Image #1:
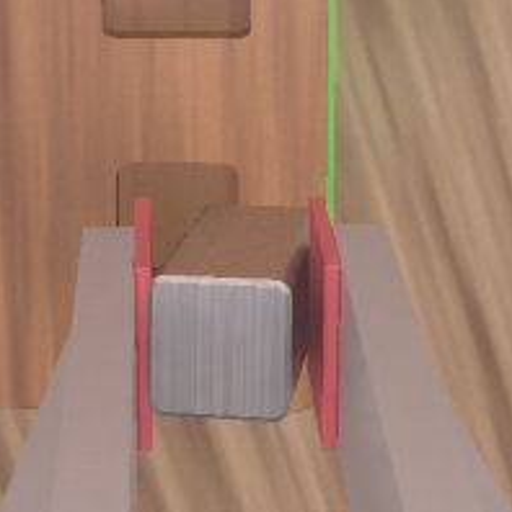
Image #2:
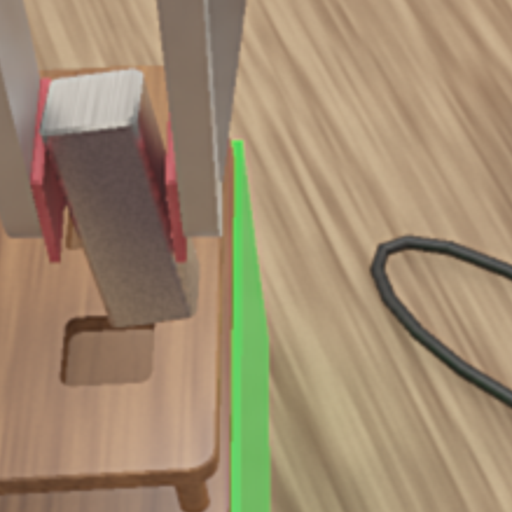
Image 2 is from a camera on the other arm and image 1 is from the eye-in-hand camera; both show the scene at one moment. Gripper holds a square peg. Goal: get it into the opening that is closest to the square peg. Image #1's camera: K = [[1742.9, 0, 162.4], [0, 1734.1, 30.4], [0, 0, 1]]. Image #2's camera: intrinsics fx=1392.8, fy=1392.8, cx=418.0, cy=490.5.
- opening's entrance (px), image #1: (177, 221)
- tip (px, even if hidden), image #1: (259, 263)
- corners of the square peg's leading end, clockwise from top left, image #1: (205, 207), (315, 211), (313, 319), (204, 314)
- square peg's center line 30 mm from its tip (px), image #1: (224, 336)
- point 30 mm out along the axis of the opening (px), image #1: (164, 320)
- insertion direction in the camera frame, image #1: [0.05, -0.23, 0.97]
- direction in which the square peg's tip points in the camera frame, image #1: [0.16, -0.10, 0.98]
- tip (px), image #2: (156, 296)
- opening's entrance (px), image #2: (108, 349)
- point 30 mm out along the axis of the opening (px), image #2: (69, 212)
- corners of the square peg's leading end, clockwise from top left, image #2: (120, 276), (198, 266), (194, 318), (113, 328)
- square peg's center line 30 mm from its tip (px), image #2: (100, 128)
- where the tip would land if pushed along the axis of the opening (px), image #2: (168, 348)
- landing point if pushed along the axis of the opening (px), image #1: (259, 226)

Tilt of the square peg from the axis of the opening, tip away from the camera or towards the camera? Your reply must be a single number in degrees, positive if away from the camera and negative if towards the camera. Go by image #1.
7

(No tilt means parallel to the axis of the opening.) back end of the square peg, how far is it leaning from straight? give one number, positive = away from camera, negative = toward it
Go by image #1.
-7°

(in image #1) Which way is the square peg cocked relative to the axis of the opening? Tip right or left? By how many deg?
right, 7 degrees

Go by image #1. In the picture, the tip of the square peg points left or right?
right

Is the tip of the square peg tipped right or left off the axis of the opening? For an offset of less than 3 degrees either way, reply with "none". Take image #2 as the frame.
right

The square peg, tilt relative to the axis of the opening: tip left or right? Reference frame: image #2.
right
